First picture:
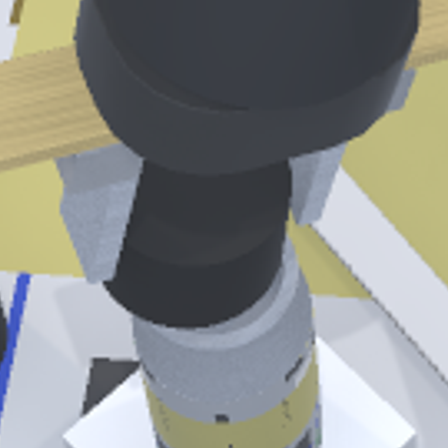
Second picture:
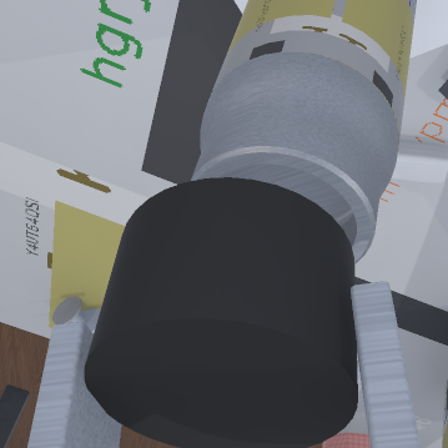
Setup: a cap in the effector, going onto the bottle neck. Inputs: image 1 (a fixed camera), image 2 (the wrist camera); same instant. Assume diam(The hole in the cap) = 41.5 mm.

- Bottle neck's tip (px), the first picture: (216, 272)
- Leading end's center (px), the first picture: (188, 245)
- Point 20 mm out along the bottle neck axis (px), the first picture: (211, 236)
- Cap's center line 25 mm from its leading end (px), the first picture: (193, 191)
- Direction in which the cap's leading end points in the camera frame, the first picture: [-0.20, 0.64, 0.74]
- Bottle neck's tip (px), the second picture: (277, 224)
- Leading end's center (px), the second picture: (236, 266)
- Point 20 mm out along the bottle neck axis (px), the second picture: (258, 299)
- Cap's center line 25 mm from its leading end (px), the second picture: (223, 374)
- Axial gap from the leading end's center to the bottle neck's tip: 14.3 mm
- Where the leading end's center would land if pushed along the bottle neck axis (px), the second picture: (251, 214)
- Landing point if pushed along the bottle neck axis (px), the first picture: (192, 271)

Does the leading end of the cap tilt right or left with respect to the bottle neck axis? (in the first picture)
Left

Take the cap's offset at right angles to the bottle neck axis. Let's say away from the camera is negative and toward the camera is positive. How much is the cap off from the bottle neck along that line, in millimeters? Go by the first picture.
-1.7 mm

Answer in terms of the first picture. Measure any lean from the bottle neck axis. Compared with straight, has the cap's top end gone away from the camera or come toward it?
Away

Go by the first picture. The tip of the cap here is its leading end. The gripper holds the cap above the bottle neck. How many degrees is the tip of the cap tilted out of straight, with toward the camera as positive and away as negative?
+3°

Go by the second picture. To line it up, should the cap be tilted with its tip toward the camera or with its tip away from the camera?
Tilt it 4° with its tip toward the camera.

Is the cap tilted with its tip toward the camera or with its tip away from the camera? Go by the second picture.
It's tilted 4° with its tip away from the camera.

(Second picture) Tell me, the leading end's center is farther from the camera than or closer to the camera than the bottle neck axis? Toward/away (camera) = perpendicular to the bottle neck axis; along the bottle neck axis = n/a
Closer
